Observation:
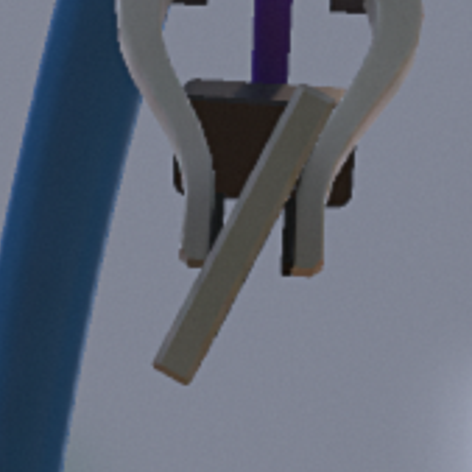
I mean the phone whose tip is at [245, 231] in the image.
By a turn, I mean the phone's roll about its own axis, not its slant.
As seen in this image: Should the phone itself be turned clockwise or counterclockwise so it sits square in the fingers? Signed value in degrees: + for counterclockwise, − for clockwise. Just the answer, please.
24
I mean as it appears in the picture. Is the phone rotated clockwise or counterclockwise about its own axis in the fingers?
Clockwise
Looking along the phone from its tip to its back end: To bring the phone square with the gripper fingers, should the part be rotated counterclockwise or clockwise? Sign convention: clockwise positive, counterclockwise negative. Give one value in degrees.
-24
